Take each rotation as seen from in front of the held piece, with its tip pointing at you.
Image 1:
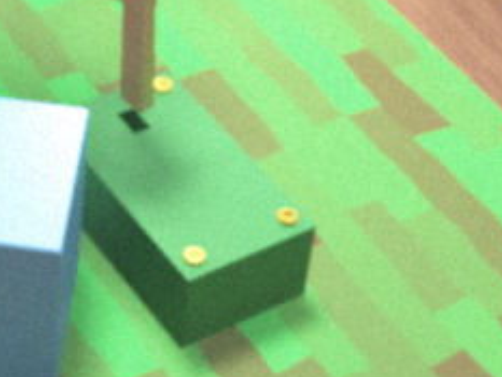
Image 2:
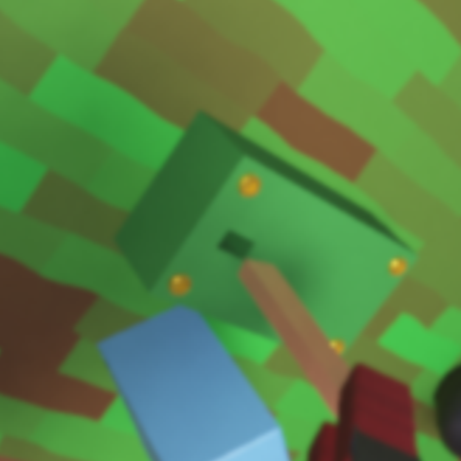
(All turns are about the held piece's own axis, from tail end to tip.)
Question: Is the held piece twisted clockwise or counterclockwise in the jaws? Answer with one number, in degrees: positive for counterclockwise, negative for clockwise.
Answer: -0.1
